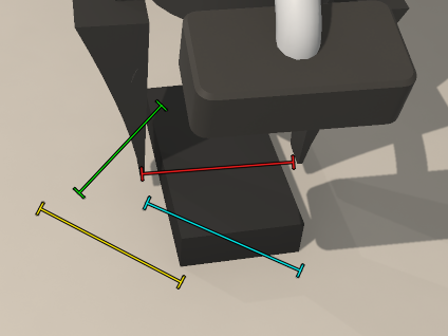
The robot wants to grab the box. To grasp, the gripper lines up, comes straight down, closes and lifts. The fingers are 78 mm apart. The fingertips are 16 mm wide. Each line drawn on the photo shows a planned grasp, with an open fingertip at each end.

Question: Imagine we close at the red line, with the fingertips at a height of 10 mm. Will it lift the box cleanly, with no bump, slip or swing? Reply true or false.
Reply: true
